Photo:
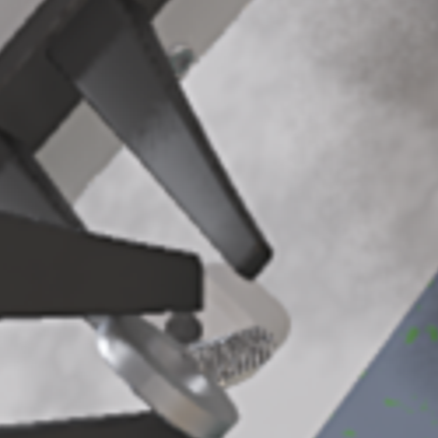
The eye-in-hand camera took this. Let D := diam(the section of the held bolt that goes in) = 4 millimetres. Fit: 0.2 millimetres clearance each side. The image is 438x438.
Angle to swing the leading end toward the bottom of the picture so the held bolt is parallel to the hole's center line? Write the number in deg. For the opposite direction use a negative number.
0

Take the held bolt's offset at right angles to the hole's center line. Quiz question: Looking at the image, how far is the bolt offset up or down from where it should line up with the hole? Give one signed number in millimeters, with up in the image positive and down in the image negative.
-1 mm

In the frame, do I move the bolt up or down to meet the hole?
up

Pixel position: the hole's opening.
[183, 330]

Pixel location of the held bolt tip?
[257, 345]

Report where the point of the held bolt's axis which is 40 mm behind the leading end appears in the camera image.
[158, 379]

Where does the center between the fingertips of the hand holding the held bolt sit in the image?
[191, 360]

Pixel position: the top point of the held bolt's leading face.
[257, 326]

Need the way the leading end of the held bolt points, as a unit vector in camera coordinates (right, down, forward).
[0.16, 0.02, 0.99]

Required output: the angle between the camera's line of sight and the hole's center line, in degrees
14°

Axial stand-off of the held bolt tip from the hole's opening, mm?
Hard to tell from nearly end-on: roughly 0 to 18 mm. A side view would settle it.

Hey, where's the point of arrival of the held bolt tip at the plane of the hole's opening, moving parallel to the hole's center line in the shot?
[275, 339]
